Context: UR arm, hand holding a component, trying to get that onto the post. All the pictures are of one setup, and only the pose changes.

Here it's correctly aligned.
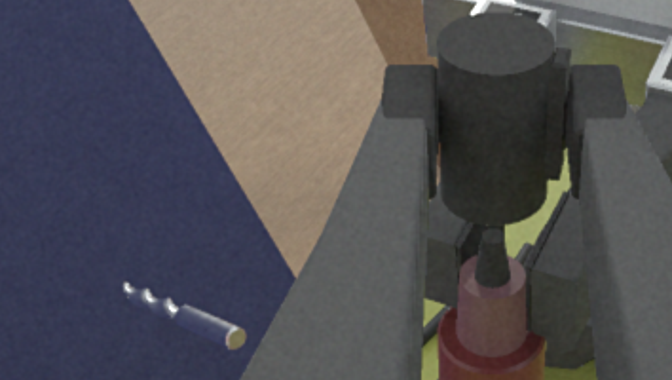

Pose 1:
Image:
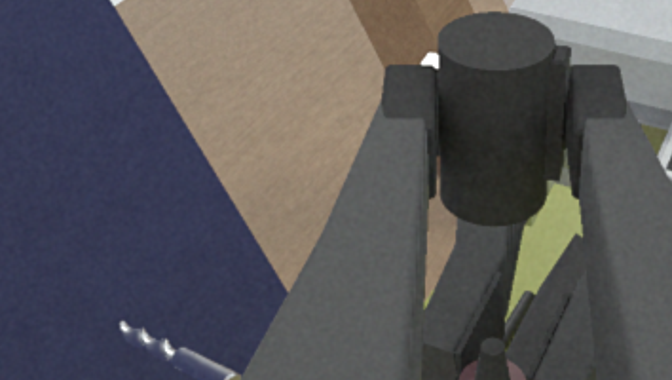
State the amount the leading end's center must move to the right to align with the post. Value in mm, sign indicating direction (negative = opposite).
0.3

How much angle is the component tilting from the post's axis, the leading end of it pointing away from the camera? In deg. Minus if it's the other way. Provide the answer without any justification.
-2

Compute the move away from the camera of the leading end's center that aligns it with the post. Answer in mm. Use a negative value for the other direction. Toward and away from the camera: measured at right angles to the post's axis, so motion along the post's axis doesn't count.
-13.6

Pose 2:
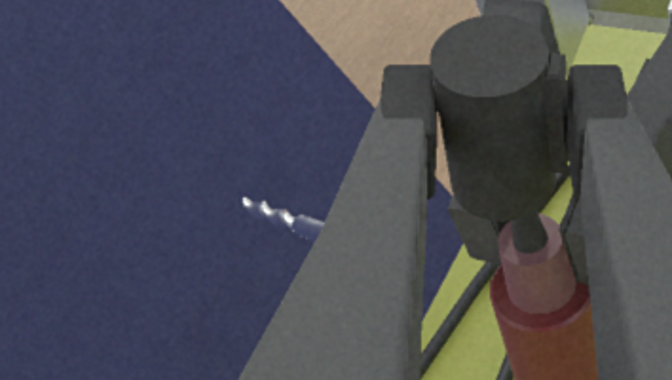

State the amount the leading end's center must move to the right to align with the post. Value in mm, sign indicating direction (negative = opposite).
2.0

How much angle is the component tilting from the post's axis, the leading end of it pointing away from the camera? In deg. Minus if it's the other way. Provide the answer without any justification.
2

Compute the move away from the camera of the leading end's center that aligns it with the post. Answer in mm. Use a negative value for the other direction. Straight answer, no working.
-0.7

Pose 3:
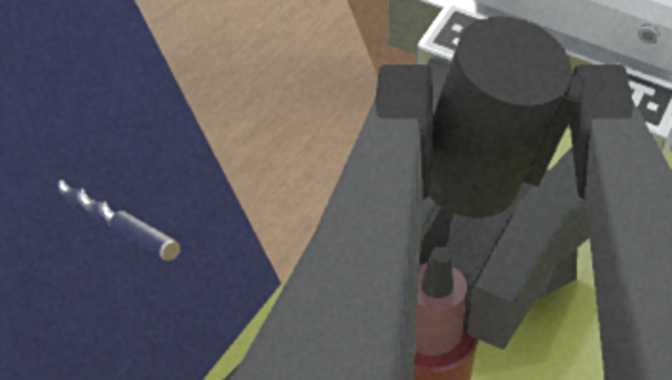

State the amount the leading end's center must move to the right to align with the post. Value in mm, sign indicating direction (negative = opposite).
-2.6

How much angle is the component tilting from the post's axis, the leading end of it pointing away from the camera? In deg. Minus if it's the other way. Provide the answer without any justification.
6

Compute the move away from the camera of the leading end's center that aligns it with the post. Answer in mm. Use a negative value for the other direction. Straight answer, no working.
5.6

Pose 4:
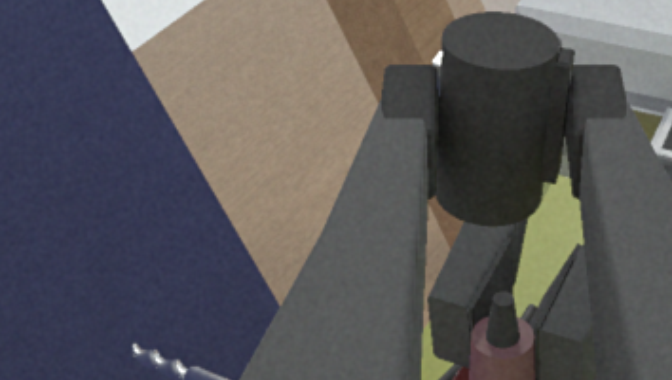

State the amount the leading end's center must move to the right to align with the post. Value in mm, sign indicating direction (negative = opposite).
2.9

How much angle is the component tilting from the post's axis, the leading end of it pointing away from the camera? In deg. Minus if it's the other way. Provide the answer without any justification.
0

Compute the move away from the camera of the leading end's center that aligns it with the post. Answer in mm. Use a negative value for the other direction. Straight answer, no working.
4.5

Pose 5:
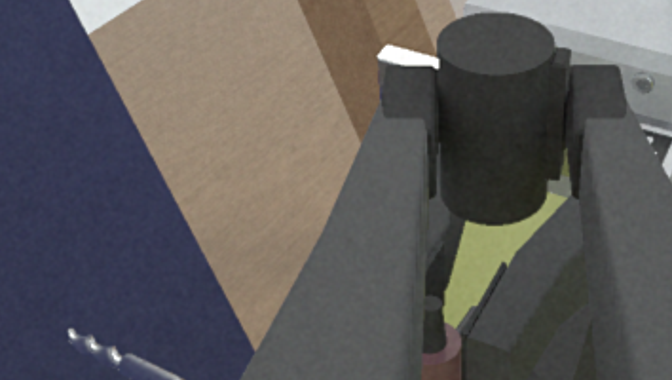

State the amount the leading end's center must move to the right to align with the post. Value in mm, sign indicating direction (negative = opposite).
-9.4

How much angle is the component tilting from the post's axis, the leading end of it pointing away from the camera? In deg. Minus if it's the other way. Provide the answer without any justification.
3

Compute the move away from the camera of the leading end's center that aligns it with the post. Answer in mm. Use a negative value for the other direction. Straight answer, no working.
-1.1

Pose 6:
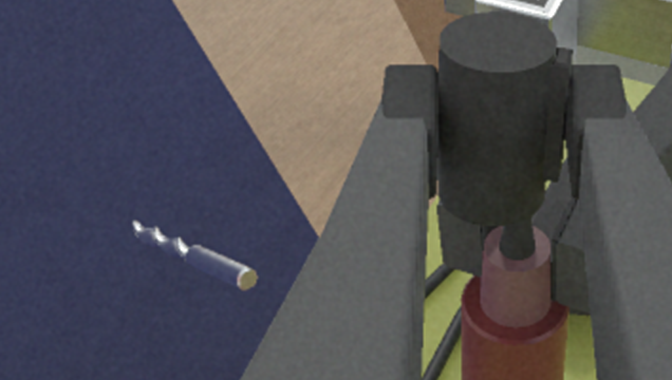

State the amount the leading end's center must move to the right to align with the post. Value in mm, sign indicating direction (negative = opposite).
4.7

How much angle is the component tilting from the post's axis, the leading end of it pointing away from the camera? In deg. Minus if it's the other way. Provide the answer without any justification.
-5

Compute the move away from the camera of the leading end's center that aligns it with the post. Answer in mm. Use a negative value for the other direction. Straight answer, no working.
1.1

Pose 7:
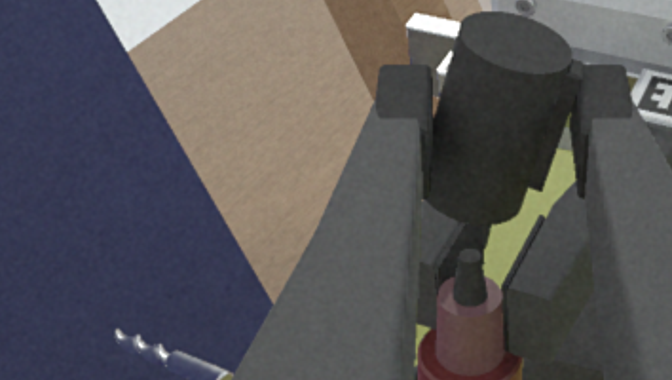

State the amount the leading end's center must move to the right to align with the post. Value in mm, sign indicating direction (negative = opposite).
0.0

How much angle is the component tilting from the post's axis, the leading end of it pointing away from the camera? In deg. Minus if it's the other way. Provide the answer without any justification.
0

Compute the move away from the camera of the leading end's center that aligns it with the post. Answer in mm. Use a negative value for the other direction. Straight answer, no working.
4.7
